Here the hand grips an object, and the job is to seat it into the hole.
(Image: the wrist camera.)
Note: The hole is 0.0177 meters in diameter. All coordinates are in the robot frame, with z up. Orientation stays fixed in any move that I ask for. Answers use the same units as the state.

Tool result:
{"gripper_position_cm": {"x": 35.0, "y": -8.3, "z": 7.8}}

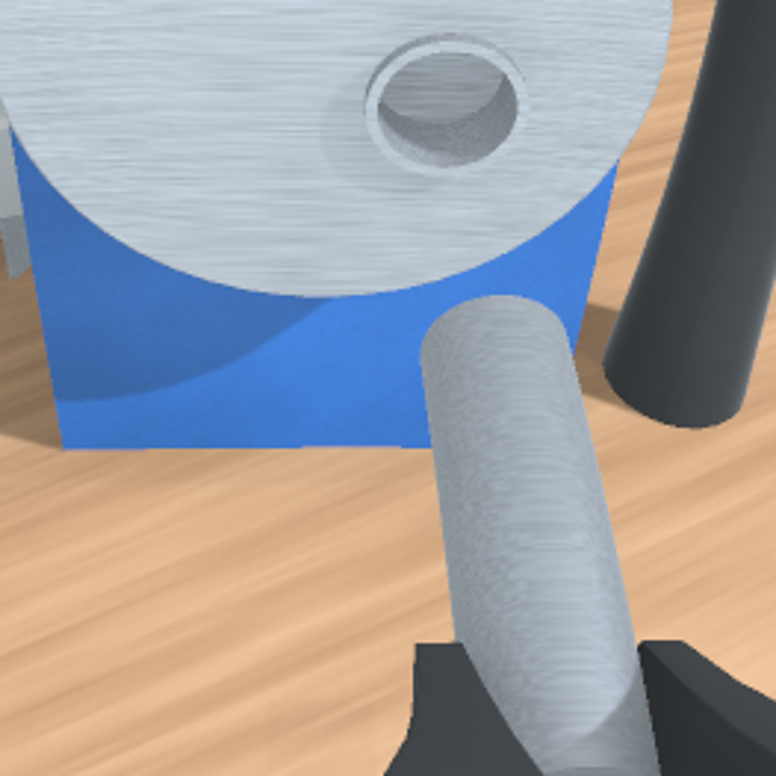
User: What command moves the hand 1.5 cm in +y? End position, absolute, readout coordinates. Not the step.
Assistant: {"x": 35.0, "y": -6.8, "z": 7.8}
